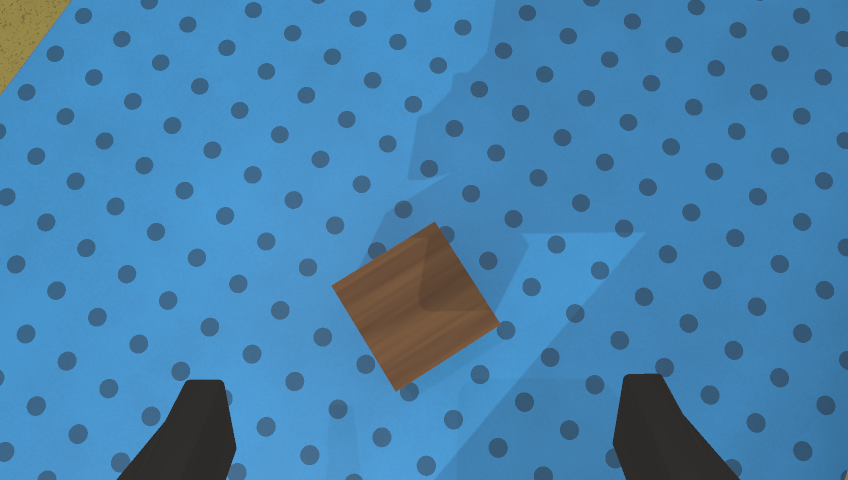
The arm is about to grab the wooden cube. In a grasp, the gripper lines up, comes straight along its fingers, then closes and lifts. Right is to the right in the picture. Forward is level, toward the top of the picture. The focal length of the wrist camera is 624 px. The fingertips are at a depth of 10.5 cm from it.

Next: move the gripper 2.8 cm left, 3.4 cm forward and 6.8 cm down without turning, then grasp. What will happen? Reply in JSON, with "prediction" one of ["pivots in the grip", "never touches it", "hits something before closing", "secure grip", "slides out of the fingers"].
{"prediction": "hits something before closing"}

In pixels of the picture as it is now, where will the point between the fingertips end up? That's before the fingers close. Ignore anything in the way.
[324, 258]

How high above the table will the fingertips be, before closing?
2.3 cm

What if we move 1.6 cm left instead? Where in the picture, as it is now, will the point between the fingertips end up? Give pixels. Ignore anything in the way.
[328, 412]

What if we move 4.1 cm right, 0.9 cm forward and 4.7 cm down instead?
[591, 351]
